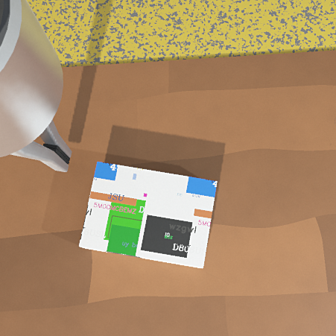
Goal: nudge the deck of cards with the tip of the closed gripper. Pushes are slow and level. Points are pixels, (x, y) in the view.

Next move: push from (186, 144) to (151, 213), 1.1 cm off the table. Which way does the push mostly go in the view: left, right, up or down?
down

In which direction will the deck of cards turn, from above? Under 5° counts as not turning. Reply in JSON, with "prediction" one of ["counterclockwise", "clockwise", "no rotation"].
{"prediction": "no rotation"}
